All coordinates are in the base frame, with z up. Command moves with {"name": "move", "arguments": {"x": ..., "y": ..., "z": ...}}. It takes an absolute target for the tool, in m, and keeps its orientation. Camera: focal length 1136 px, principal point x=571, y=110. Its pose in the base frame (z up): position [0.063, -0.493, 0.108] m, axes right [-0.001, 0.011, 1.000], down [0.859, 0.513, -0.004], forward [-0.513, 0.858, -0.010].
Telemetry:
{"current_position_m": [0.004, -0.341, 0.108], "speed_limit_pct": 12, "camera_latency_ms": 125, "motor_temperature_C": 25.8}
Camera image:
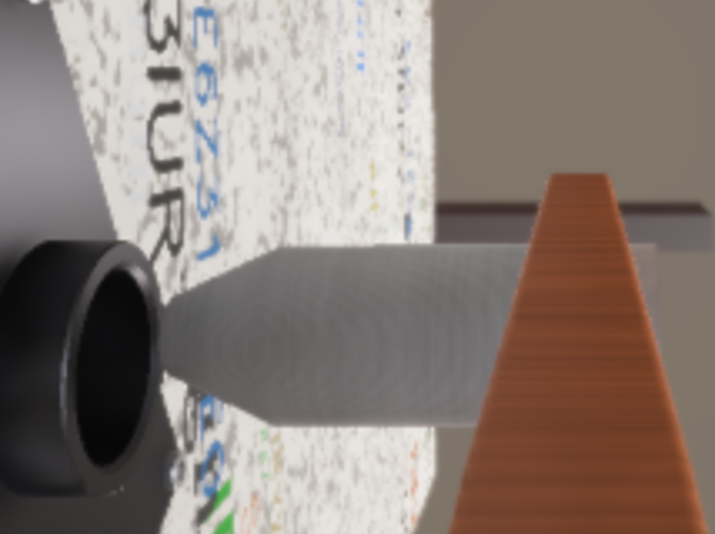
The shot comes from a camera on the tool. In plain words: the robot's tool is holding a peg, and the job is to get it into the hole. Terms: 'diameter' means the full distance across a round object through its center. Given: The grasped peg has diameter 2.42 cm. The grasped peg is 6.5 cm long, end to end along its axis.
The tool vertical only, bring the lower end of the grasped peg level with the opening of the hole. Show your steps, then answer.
Now at [0.004, -0.341, 0.108]
Move by [0.000, 0.000, -0.007]
x: 0.004 + 0.000 = 0.004
y: -0.341 + 0.000 = -0.341
z: 0.108 - 0.007 = 0.101
Final answer: {"name": "move", "arguments": {"x": 0.004, "y": -0.341, "z": 0.101}}

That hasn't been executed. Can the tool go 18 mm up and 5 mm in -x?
{"name": "move", "arguments": {"x": -0.001, "y": -0.341, "z": 0.126}}
